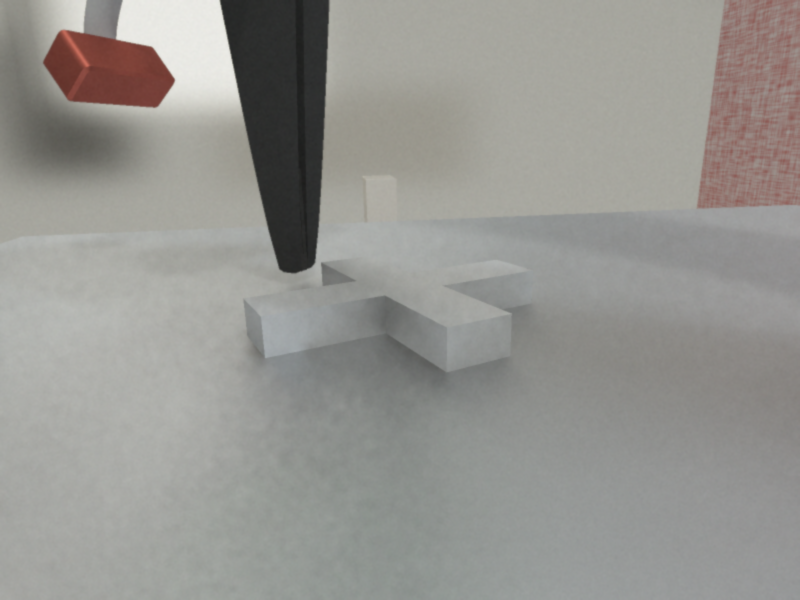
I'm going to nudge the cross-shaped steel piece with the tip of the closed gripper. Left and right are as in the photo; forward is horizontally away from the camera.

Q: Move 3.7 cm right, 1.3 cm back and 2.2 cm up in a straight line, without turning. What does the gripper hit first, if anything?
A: Nothing
